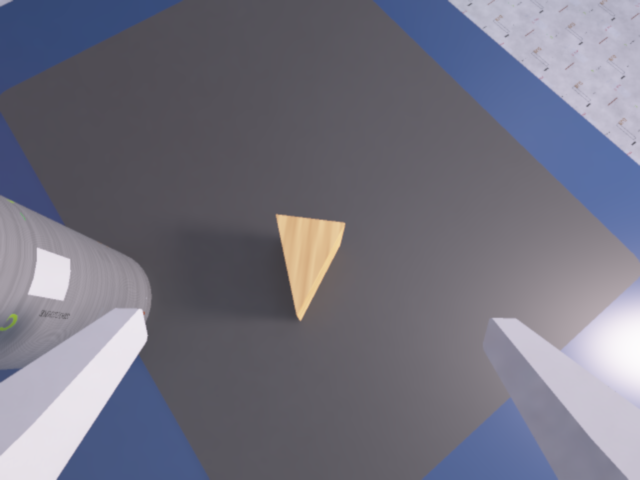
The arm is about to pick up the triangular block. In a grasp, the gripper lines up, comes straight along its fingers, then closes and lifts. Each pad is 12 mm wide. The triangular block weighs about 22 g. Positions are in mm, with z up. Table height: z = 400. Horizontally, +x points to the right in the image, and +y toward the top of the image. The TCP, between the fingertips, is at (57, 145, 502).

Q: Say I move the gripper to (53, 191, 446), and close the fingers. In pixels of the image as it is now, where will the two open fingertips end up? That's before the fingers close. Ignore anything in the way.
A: (202, 234) and (411, 239)

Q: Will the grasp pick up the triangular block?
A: No
